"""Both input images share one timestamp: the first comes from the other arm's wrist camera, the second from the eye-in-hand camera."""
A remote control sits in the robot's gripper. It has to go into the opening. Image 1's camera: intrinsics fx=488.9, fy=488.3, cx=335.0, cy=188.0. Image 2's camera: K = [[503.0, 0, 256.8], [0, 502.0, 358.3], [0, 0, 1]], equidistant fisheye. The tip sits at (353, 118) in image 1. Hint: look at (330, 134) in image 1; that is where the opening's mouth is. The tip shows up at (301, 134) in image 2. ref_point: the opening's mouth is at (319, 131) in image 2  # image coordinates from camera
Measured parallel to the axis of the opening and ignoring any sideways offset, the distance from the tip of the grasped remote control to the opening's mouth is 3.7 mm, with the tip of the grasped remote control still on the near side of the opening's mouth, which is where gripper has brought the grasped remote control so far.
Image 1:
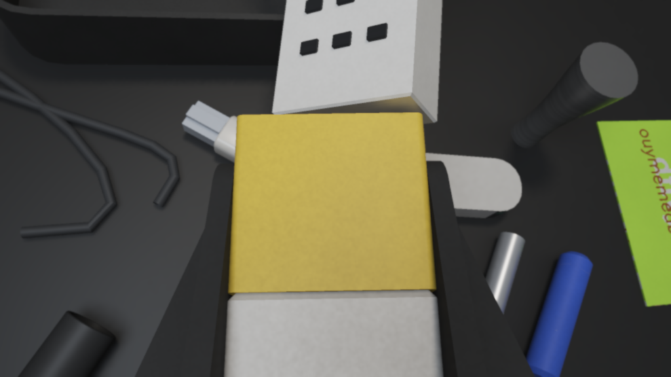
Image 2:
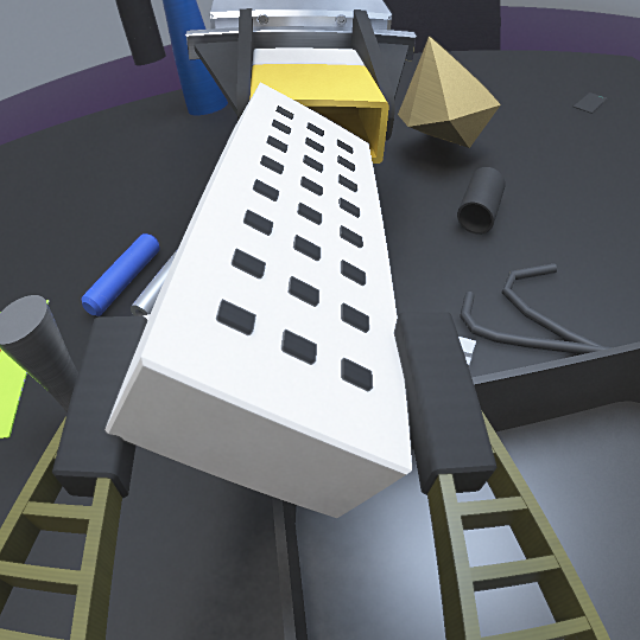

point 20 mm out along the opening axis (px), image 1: (329, 64)
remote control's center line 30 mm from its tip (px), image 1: (362, 12)
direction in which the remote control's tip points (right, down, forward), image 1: [-0.09, 0.97, -0.24]
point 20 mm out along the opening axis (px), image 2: (325, 160)
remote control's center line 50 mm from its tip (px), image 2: (291, 210)
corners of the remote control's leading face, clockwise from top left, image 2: (261, 84), (365, 143), (337, 181), (237, 127)
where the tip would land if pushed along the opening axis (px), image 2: (300, 129)
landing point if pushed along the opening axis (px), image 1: (353, 132)

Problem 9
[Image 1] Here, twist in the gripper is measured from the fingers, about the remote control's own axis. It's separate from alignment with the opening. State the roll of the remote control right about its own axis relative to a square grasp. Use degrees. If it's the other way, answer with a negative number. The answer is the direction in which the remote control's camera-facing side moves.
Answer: -30

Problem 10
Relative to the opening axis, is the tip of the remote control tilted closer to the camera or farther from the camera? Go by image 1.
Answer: farther

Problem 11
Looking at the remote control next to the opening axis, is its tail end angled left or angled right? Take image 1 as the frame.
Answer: right

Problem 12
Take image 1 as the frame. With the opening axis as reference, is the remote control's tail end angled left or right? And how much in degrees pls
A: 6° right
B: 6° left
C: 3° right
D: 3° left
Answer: A

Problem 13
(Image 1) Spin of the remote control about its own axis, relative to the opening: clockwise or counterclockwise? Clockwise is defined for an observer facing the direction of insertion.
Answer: clockwise
